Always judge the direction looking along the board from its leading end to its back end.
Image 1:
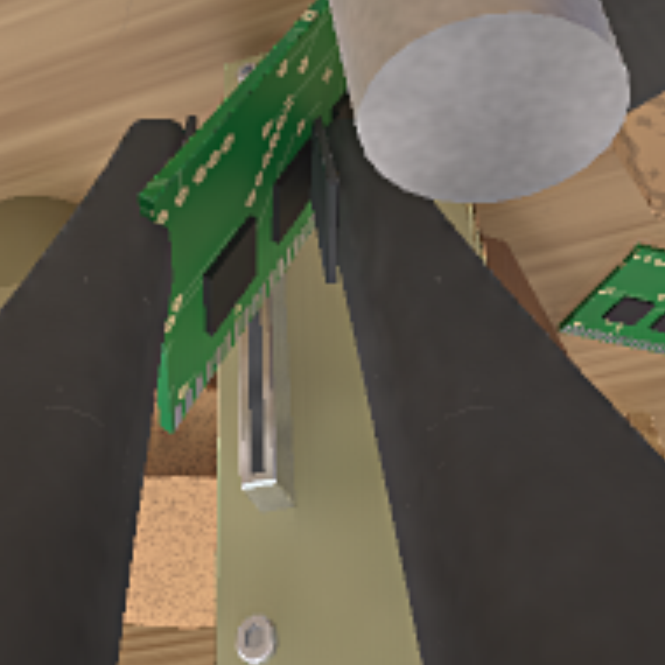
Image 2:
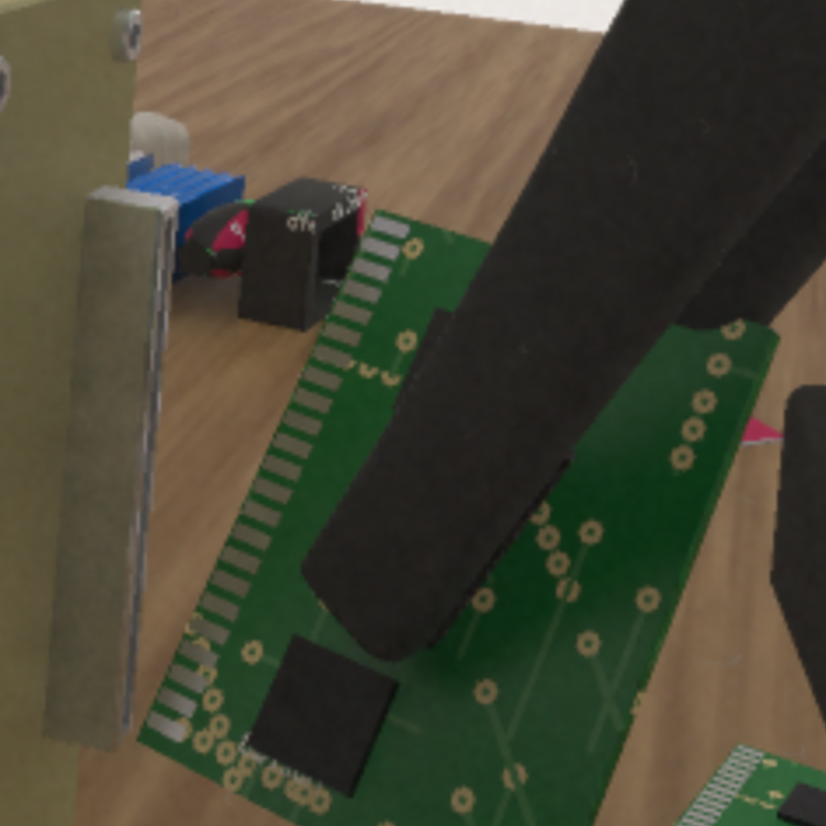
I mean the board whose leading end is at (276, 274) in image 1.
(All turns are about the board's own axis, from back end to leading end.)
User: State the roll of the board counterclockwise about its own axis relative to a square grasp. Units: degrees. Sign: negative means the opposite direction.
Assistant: +31.6
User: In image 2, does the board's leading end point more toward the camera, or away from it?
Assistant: Away
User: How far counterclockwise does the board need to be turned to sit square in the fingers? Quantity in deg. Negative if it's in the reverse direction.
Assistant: -31.6
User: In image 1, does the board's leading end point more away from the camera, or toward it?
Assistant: Away
